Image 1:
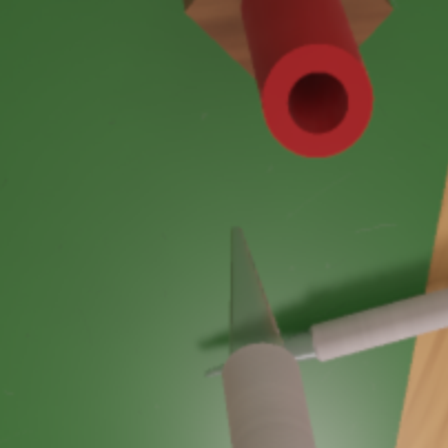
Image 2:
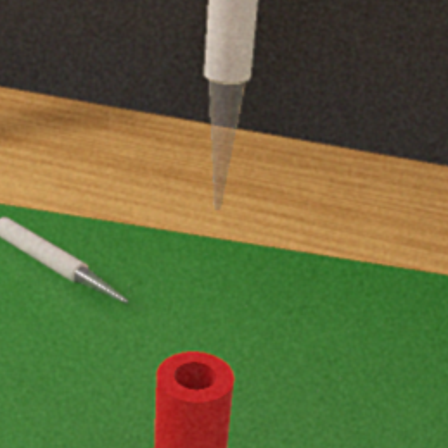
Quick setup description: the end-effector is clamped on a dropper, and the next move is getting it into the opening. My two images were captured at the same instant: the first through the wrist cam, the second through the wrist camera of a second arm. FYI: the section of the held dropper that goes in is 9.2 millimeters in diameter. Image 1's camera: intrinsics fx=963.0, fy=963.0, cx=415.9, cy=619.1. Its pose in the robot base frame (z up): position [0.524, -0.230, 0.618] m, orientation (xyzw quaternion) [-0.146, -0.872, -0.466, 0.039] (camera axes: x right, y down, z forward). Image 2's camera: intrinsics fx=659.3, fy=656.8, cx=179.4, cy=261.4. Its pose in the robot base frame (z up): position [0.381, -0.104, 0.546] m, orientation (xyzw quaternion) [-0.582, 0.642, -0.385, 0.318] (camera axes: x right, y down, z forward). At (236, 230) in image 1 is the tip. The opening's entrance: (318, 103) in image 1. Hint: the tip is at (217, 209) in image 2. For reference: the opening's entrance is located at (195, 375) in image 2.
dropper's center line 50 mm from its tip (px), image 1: (271, 435)
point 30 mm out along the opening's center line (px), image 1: (342, 185)
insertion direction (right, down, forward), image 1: [-0.20, -0.80, 0.56]
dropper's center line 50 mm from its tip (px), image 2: (231, 22)
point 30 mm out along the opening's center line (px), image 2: (201, 287)
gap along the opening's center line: 43.6 mm
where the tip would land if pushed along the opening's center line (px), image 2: (208, 334)
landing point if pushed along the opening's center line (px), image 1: (214, 102)
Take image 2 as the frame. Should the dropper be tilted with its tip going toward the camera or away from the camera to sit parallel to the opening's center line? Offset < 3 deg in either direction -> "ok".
ok
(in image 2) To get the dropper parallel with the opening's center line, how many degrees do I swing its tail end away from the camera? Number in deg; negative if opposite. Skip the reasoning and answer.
0
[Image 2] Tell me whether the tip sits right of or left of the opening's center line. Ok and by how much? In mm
right, 2.9 mm
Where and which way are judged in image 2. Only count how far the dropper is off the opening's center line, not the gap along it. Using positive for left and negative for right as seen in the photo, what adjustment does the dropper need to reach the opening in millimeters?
+2.9 mm
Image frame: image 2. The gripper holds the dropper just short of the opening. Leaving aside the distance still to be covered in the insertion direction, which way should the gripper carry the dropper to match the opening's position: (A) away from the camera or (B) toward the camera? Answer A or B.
B
